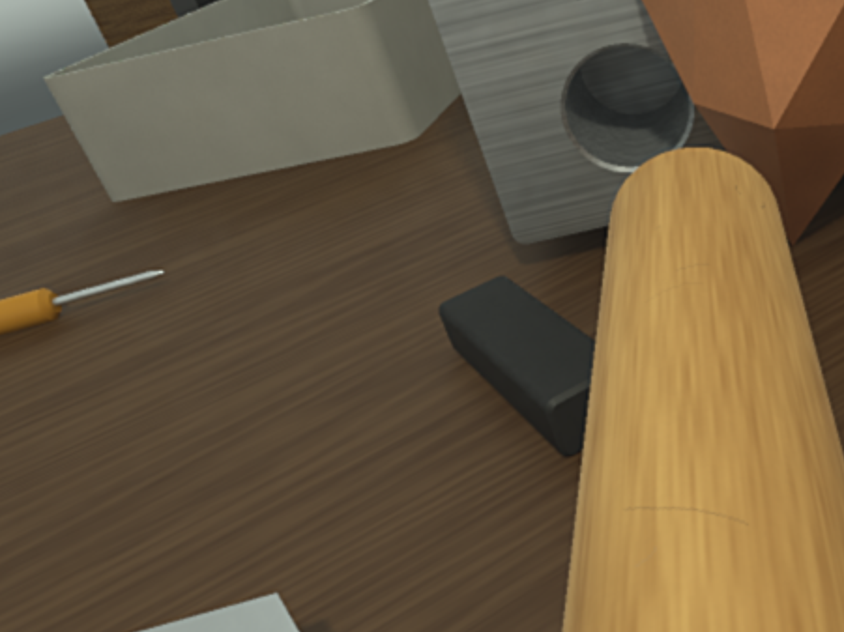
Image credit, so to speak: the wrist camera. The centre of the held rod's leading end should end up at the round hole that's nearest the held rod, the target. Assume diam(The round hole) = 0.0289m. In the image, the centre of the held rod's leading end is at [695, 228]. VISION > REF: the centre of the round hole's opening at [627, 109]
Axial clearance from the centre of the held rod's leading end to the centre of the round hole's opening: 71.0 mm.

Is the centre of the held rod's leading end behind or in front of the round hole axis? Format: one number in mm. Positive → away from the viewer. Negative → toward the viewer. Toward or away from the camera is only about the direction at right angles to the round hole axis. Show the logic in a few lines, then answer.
Leading end at [695, 228], round hole at [627, 109]
Gap along the axis ≈ 71.0 mm
Pushed straight in, it lands at [686, 104]
Its miss has a component of 7.5 px toward the viewer
Scale that way ≈ 4.19 px/mm
Offset = 7.5 / 4.19 = 1.8 mm
=> -1.8
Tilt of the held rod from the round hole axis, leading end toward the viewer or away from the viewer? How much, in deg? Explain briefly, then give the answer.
If it were straight, the held rod would be seen about 24° from end-on
It's seen about 25° from end-on
Its back end leans 25 - 24 = 1° away from the viewer, so its leading end points toward the viewer
=> 1° toward
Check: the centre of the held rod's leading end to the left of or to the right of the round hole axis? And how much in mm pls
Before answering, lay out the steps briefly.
Leading end at [695, 228], round hole at [627, 109]
Gap along the axis ≈ 71.0 mm
Pushed straight in, it lands at [686, 104]
Its miss has a component of 58.6 px to the right
Scale that way ≈ 4.33 px/mm
Offset = 58.6 / 4.33 = 13.5 mm
=> 13.5 mm right
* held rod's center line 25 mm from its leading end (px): [700, 300]
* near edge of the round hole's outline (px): [627, 47]
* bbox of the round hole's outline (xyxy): [565, 48, 689, 168]
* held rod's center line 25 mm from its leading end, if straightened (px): [700, 298]
